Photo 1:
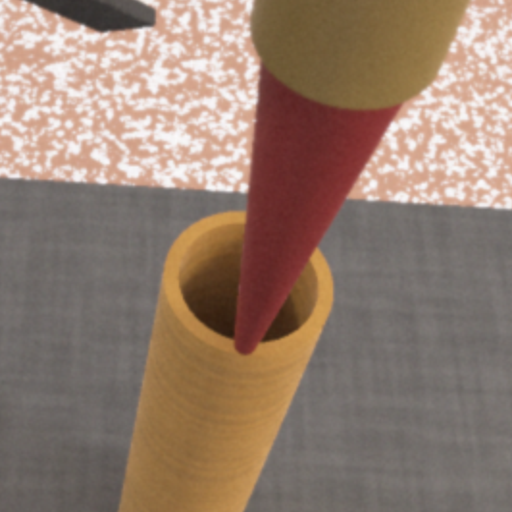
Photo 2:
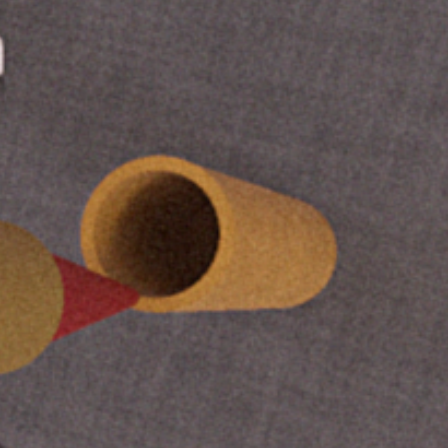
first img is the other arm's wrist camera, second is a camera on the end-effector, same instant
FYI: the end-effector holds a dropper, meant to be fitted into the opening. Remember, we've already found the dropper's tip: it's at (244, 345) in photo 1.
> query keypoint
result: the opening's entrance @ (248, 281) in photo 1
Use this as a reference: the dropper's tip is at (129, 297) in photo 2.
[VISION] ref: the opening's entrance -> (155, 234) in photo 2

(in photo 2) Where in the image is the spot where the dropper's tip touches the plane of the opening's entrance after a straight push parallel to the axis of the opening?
(130, 297)

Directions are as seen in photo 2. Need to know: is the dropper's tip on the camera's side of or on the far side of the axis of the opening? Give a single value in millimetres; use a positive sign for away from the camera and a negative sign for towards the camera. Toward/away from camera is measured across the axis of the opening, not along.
2.4

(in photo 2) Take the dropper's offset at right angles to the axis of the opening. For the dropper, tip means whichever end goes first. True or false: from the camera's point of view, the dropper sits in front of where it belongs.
False

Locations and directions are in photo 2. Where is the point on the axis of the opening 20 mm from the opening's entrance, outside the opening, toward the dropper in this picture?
(103, 226)

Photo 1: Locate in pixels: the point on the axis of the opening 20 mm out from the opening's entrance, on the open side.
(284, 162)

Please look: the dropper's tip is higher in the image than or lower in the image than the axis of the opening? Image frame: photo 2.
Lower

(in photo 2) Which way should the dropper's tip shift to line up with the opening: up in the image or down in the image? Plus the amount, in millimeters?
7.5 mm up

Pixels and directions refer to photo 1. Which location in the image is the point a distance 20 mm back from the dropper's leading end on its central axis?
(281, 232)

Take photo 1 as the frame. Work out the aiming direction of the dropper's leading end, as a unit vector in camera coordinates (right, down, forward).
[-0.06, 0.53, 0.85]

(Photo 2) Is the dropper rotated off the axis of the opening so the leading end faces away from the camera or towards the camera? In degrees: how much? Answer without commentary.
0 deg

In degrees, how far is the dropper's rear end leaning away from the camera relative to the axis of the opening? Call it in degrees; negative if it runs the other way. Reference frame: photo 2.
0

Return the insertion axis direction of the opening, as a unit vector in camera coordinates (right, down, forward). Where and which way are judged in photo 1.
[-0.06, 0.53, 0.85]

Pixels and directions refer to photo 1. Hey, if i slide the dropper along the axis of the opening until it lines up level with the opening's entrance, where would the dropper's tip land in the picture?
(244, 345)

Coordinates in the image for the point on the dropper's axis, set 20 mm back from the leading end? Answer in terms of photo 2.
(75, 297)

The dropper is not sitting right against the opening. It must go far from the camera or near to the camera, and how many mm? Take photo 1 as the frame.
Far from the camera, by 7.7 mm.

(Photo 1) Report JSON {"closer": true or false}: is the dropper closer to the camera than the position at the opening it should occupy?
{"closer": true}

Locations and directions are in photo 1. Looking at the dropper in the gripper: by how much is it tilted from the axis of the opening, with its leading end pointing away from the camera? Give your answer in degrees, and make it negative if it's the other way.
0
